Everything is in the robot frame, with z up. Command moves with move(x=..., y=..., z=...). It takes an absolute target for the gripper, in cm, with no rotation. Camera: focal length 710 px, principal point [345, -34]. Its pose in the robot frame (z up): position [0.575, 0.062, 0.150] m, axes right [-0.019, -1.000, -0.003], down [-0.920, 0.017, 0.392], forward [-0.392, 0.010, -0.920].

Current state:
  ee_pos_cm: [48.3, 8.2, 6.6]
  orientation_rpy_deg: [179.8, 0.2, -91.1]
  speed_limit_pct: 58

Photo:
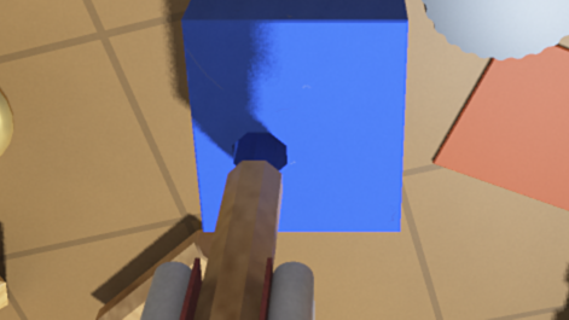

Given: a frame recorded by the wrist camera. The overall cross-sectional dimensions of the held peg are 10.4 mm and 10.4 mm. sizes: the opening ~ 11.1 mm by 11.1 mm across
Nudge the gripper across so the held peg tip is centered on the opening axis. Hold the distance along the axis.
move(x=48.3, y=8.2, z=6.6)
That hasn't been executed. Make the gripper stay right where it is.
move(x=48.3, y=8.2, z=6.6)
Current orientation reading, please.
[179.8, 0.2, -91.1]
